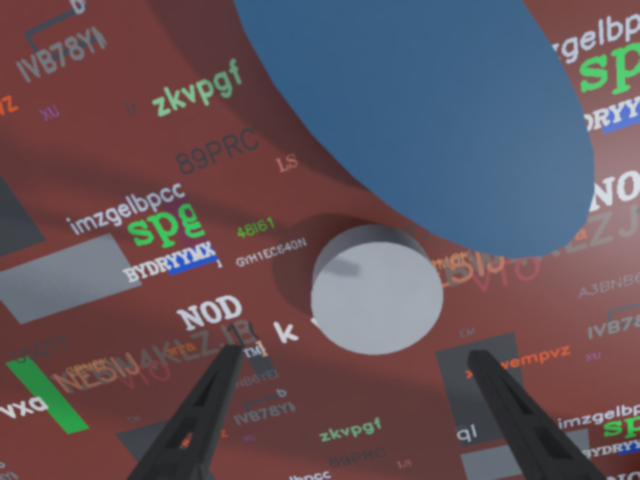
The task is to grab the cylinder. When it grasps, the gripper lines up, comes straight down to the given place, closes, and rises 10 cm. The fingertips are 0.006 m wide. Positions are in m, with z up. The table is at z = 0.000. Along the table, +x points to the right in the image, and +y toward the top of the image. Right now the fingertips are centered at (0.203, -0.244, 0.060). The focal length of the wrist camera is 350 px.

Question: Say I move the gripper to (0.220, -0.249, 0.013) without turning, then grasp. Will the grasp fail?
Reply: No

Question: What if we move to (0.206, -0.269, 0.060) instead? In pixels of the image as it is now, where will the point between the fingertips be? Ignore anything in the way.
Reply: (363, 410)

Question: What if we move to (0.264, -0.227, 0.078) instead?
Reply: (602, 356)

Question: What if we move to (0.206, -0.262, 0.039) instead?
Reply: (358, 353)

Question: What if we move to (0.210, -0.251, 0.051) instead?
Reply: (373, 353)

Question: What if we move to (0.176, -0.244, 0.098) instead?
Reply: (249, 465)

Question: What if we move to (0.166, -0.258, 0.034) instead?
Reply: (260, 337)

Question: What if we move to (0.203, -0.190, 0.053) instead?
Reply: (360, 188)
